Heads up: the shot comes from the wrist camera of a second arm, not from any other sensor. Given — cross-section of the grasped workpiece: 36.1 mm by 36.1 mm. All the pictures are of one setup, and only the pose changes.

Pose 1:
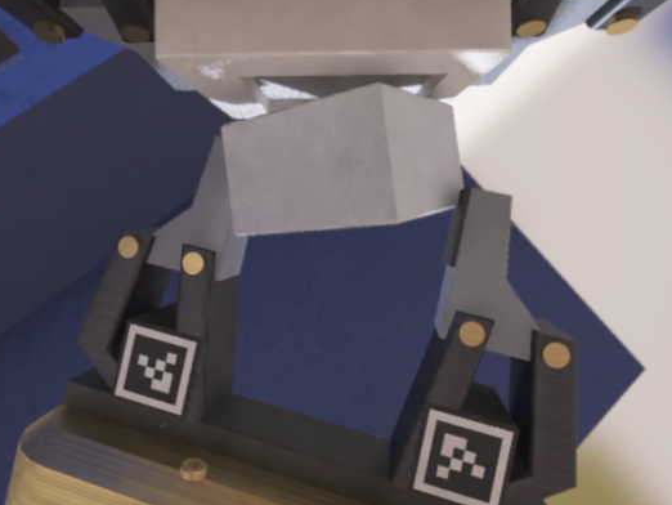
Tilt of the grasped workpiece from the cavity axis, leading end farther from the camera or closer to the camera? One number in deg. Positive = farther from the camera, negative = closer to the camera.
0
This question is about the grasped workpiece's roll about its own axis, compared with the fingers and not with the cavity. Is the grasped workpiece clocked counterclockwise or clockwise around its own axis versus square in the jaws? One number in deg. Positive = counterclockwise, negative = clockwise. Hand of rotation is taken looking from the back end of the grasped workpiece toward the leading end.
24
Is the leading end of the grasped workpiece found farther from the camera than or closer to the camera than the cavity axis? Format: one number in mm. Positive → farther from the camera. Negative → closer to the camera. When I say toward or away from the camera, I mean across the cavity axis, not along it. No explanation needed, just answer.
-2
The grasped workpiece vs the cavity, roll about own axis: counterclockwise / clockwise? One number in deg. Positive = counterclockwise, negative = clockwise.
33
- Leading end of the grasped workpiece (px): (342, 113)

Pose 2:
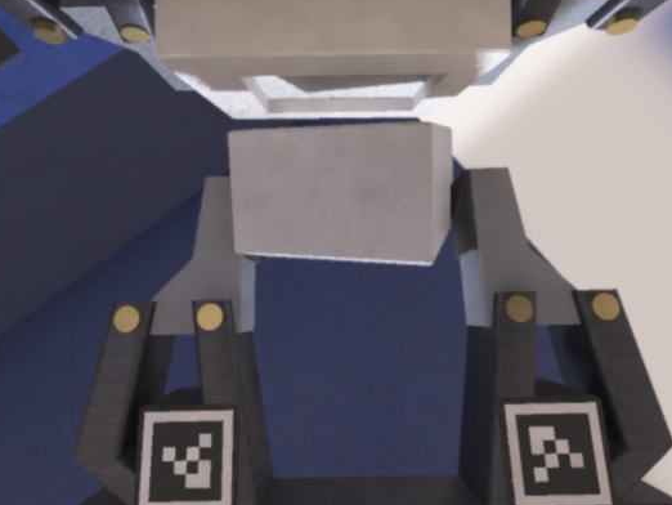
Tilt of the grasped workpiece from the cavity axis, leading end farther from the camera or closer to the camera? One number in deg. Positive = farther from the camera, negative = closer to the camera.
-6
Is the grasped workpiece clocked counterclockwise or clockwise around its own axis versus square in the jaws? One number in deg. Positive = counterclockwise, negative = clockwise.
19
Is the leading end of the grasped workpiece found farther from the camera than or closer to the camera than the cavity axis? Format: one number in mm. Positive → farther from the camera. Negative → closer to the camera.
-6
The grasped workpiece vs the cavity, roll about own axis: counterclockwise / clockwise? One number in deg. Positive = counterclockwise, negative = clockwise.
19
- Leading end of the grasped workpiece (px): (352, 128)

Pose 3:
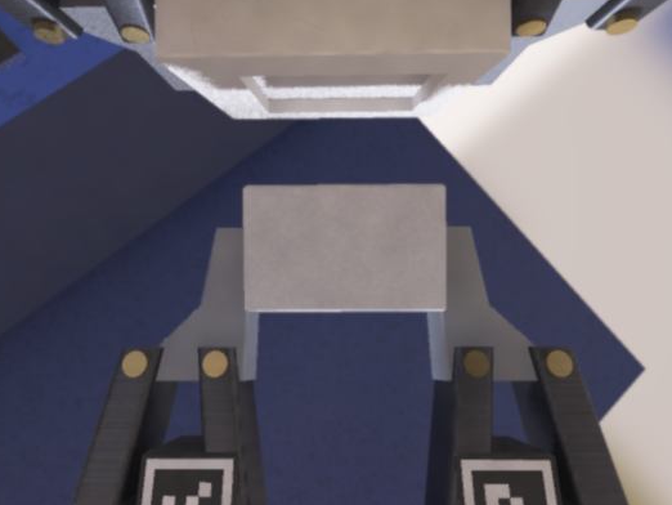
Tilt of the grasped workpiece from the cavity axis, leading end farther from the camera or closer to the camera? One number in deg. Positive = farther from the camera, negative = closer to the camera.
0
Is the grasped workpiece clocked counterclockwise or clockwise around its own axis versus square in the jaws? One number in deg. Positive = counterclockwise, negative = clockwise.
0
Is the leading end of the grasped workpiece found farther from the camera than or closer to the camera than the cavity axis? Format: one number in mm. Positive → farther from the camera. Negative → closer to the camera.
0
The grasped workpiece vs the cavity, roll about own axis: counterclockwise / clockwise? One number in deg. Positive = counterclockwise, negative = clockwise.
0
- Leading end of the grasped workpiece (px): (341, 186)

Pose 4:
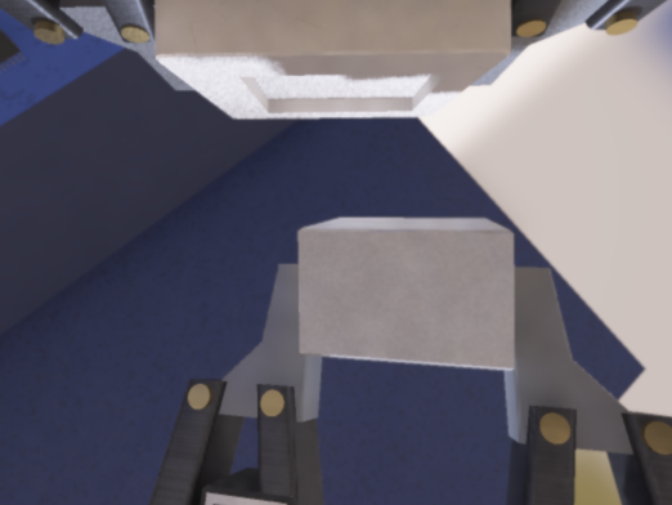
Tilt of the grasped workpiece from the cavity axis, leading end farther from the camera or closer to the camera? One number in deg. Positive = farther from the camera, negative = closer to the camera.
0
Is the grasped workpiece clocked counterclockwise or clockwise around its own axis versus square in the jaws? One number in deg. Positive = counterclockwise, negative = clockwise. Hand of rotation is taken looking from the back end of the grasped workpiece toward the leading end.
0
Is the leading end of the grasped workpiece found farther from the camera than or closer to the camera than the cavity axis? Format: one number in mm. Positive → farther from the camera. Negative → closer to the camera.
-3
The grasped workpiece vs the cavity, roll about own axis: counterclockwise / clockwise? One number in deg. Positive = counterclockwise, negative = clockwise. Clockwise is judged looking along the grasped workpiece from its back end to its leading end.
12
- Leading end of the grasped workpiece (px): (406, 222)

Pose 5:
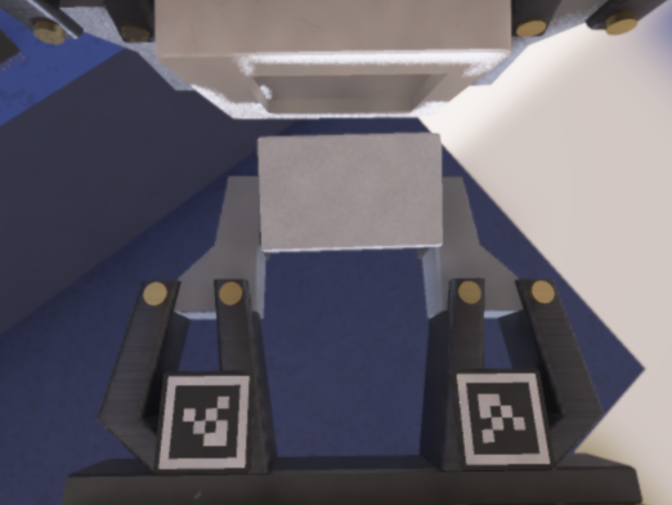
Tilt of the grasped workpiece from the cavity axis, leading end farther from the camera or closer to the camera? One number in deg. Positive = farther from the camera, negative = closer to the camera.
-2
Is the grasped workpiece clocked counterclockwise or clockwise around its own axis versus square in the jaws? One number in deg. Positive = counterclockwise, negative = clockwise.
0
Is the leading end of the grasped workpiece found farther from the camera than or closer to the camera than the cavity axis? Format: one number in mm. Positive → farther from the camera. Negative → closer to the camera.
8
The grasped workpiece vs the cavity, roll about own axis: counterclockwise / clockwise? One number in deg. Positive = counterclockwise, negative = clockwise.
-3
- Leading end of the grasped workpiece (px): (343, 141)

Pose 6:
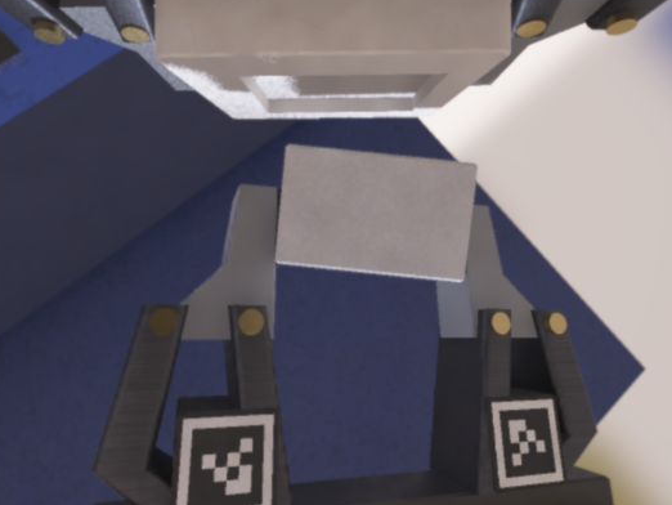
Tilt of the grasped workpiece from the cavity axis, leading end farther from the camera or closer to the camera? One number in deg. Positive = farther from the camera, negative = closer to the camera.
-2
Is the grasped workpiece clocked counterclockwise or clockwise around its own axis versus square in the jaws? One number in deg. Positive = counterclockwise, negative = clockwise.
17
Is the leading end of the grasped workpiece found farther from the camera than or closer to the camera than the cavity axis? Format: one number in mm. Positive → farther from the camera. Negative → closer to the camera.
5
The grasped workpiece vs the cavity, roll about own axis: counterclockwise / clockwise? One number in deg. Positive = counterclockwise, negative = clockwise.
-1
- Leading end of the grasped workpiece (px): (372, 156)

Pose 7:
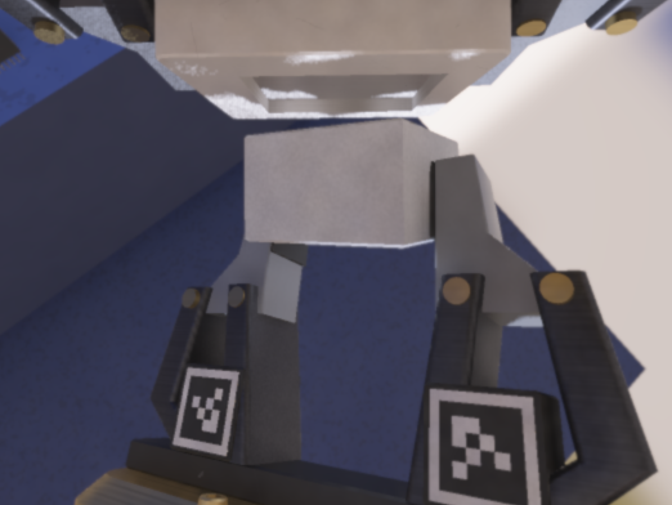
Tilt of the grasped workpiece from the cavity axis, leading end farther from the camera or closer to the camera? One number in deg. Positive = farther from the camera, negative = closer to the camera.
2
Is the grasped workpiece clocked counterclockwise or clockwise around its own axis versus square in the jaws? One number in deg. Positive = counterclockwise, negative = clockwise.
0
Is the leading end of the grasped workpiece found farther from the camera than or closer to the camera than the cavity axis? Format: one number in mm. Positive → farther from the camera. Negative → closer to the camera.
5
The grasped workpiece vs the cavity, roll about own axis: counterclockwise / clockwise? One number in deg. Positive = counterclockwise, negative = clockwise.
30
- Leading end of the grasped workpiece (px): (357, 138)

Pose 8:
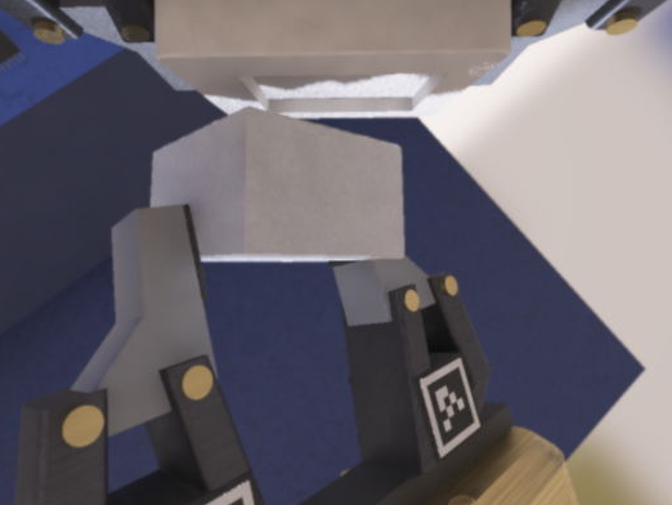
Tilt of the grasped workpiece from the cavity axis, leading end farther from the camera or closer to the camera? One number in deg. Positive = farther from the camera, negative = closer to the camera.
9
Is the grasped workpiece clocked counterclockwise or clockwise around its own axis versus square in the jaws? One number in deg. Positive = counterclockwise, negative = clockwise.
-1
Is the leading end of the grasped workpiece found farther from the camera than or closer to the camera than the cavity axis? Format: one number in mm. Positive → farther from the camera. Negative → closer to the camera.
-6
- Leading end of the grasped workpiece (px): (275, 147)
